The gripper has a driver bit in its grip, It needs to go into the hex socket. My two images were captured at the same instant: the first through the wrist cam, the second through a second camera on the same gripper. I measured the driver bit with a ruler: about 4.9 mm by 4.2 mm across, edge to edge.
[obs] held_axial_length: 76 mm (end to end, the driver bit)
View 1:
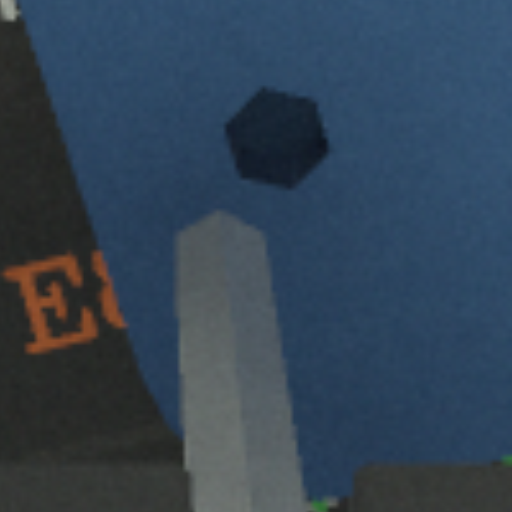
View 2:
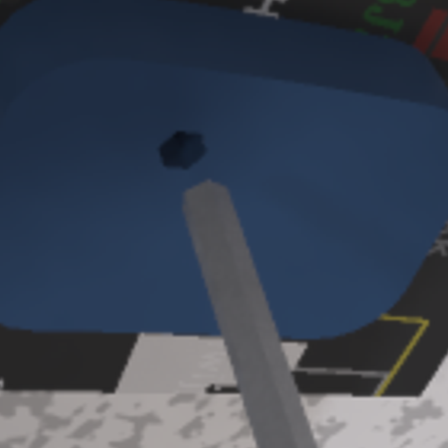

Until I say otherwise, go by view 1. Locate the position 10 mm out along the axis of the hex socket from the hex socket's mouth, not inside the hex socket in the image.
(277, 192)
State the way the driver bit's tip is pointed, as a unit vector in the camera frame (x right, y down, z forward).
[-0.06, -0.33, 0.94]
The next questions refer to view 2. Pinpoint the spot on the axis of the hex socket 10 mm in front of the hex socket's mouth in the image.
(204, 210)
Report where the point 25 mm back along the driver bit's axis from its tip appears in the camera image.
(269, 394)
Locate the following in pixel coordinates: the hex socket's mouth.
(182, 150)
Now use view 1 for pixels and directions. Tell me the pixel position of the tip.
(219, 256)
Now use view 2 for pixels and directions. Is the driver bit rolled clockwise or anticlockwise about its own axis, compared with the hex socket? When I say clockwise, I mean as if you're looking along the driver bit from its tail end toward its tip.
clockwise
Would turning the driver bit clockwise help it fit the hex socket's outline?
No.
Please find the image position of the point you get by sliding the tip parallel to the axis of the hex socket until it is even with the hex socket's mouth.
(177, 123)
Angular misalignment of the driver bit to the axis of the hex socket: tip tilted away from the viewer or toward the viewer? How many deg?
toward, 2.2°
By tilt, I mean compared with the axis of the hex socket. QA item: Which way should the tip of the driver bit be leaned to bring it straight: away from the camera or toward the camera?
The tip should be leaned 2.2° away from the camera.
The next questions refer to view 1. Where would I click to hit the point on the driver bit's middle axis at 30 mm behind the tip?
(241, 480)
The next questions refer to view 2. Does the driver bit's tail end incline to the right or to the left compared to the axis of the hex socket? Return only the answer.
left
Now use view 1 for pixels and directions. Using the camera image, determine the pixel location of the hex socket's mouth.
(276, 138)
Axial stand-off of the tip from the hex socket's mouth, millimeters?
12.1 mm
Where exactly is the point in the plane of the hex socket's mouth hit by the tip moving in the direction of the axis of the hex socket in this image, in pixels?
(223, 187)
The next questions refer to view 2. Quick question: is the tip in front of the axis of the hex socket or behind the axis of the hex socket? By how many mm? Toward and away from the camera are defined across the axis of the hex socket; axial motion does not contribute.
in front, 3.8 mm
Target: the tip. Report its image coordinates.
(204, 196)
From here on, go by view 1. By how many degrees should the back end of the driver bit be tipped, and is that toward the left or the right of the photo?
2.5°, toward the left.
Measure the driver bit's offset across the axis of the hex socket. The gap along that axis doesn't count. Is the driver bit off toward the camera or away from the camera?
away from the camera
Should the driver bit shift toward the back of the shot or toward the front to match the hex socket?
Toward the front
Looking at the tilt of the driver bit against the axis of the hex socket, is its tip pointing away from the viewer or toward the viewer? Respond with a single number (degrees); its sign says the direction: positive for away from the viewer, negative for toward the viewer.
+0.8
